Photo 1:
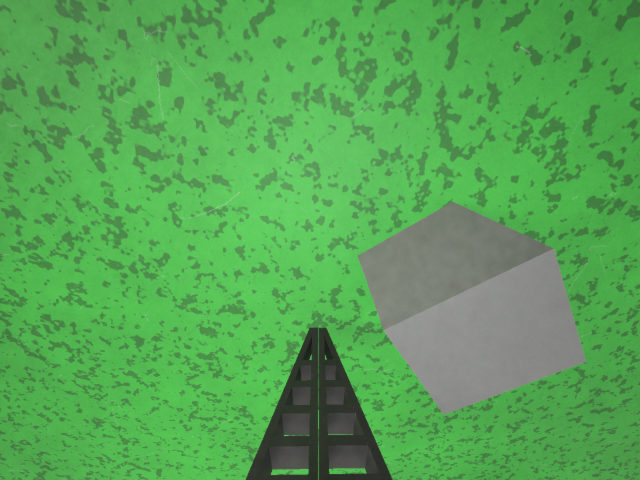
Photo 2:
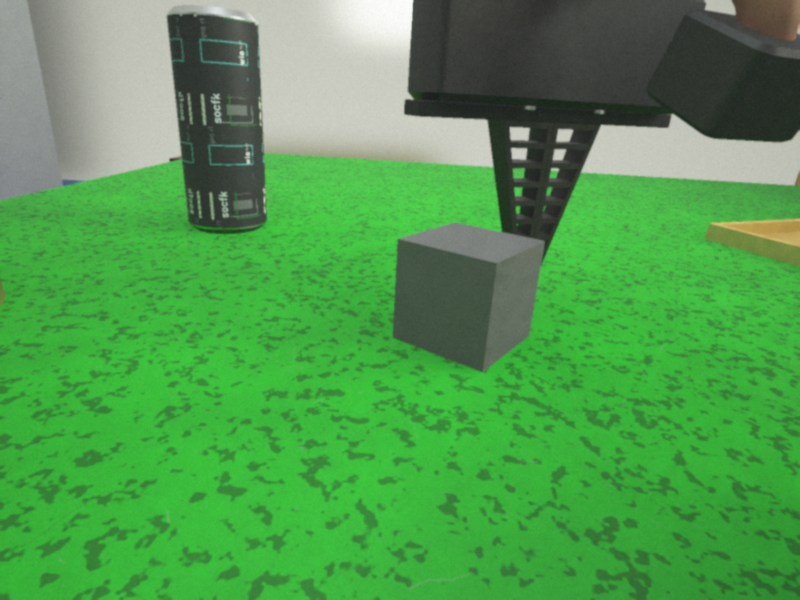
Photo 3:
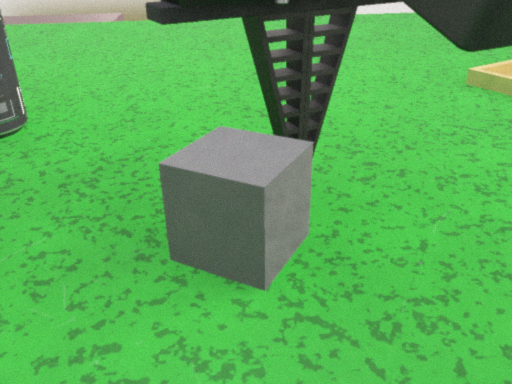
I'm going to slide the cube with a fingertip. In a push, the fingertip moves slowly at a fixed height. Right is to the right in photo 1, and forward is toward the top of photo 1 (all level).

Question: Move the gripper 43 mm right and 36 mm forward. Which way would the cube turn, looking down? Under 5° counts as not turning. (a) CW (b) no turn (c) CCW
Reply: a

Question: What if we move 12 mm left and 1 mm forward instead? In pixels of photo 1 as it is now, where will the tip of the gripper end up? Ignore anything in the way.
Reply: [289, 334]

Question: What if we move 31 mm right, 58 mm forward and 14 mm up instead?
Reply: [421, 219]

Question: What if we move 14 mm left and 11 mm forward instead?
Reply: [283, 315]

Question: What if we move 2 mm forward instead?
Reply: [318, 332]
